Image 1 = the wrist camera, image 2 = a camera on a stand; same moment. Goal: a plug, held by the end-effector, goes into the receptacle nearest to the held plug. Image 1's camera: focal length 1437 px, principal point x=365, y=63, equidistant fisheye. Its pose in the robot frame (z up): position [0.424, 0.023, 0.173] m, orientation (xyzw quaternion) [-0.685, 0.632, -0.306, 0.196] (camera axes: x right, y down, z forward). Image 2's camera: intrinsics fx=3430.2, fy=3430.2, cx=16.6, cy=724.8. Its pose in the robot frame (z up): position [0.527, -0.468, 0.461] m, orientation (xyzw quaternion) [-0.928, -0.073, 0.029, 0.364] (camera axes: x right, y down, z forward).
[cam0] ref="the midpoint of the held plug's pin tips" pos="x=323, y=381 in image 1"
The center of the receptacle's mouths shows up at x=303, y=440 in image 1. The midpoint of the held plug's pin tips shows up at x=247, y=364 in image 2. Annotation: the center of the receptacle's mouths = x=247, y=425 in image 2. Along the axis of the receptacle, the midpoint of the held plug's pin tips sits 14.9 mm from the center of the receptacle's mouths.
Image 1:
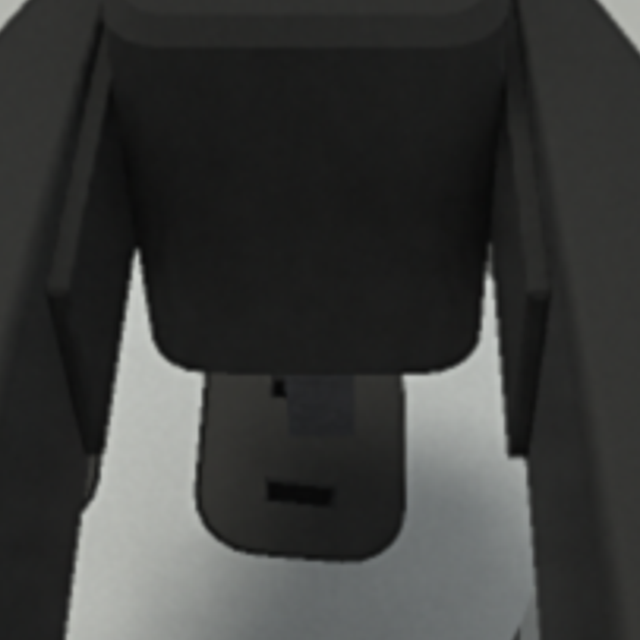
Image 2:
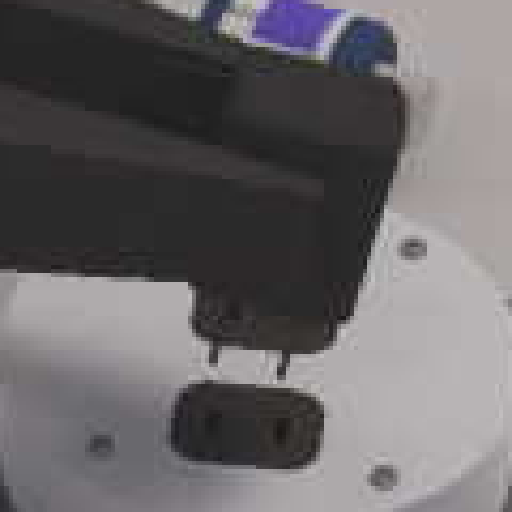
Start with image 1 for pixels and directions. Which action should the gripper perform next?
Swing the plug's top 12° to the right and 7° toward the viewer, pivoting on its lower end. Move the plug 0.7 mm away from the viewer. Then slide it straight in.
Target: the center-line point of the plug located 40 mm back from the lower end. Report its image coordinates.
x=313, y=70
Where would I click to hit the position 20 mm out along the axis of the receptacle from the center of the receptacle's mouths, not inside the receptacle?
x=331, y=350
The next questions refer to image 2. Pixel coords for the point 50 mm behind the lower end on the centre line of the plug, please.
x=313, y=124
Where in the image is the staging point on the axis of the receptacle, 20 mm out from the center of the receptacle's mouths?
x=252, y=342
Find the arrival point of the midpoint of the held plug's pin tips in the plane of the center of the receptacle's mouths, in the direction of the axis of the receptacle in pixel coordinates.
x=243, y=424
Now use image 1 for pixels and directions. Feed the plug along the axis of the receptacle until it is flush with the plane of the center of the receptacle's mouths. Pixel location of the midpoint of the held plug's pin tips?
x=303, y=446
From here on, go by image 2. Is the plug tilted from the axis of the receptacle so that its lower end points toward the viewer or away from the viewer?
Toward
